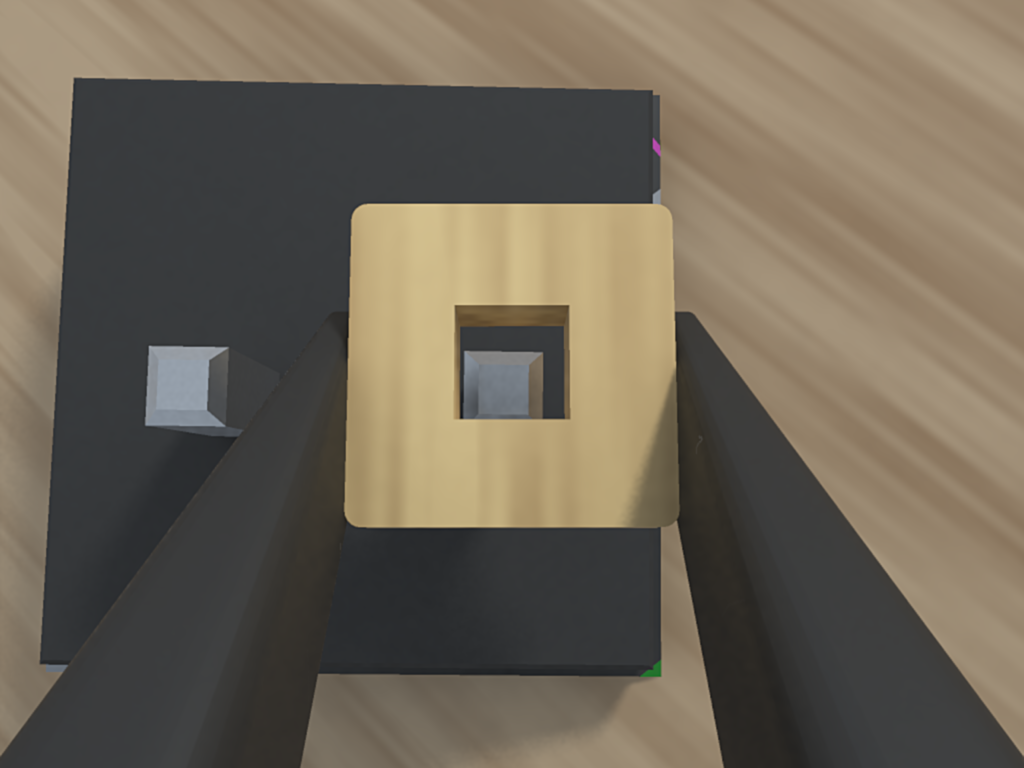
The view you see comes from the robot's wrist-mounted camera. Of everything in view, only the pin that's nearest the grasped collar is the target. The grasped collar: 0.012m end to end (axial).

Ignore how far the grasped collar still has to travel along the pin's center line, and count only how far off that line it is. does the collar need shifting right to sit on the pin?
no
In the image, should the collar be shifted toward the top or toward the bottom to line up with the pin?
Toward the bottom
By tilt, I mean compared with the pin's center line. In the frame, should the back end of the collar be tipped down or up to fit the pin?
down
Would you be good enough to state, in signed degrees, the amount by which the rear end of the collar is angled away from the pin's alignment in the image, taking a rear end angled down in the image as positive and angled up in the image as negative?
-3°
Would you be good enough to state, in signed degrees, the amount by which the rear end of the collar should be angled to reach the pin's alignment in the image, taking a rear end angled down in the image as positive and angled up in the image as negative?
+3°
